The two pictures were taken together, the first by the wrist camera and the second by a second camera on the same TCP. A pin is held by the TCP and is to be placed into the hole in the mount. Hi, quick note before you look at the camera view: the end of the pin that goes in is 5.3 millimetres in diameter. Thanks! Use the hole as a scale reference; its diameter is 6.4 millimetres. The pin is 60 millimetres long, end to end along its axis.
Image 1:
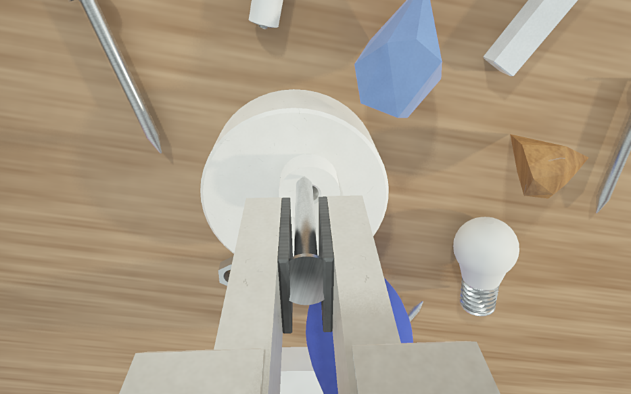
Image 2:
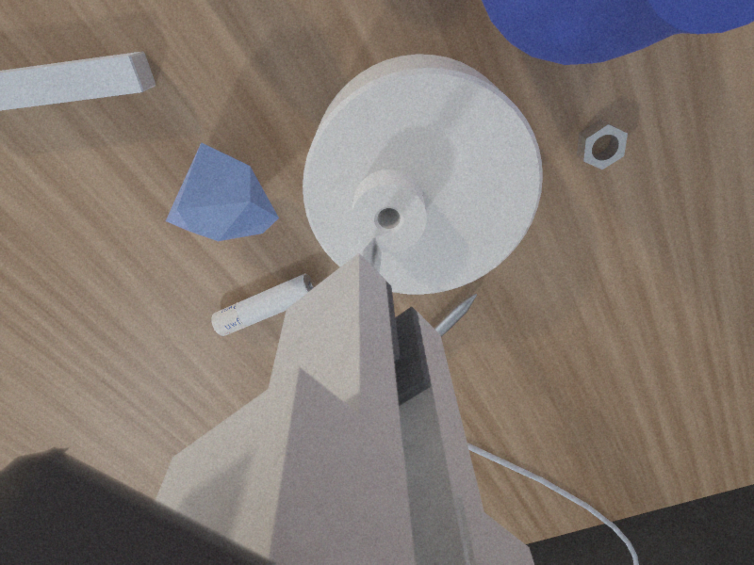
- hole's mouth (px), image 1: [309, 194]
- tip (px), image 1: [303, 177]
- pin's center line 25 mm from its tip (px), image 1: [304, 208]
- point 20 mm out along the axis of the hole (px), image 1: [311, 226]
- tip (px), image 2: [374, 238]
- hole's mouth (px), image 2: [388, 220]
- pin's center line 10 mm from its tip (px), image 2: [371, 258]
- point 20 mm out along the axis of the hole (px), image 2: [390, 255]
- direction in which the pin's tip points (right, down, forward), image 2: [0.07, -0.59, 0.80]
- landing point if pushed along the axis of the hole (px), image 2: [374, 238]
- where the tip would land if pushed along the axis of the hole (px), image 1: [303, 176]
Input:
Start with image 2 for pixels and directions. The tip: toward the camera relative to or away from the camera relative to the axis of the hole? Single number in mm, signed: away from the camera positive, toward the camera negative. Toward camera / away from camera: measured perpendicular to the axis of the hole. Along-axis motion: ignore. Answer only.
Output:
5.8
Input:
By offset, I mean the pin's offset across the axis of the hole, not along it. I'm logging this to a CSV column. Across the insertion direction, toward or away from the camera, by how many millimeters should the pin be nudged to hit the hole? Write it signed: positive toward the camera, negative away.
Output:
5.8
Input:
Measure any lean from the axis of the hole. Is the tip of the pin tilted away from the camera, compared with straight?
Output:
No
